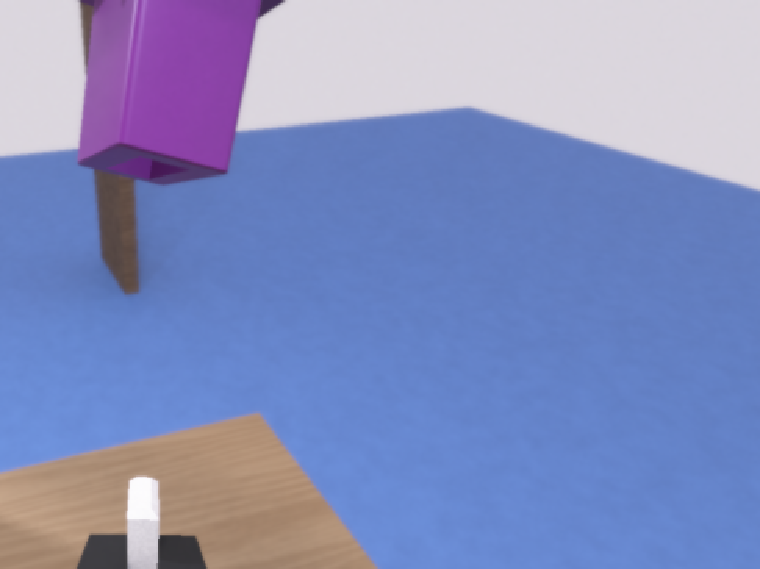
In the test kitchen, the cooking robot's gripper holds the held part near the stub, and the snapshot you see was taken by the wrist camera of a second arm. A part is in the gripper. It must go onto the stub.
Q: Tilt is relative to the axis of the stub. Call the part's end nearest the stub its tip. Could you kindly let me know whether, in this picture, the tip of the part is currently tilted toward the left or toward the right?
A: The tip is tilted toward the left.
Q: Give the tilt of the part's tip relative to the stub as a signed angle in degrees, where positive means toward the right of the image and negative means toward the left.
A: -8.4°
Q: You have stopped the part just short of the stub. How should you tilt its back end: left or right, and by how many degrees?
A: Left, 8.4°
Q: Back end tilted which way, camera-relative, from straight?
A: Away from the camera.
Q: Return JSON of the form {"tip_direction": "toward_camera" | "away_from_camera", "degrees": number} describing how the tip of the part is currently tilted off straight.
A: {"tip_direction": "toward_camera", "degrees": 4.7}
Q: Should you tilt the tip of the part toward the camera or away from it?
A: away
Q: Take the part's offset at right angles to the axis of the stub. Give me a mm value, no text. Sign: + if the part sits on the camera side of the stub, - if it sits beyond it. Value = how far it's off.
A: 6.9
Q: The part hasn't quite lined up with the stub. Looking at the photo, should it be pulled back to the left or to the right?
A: It should be pulled back to the right.
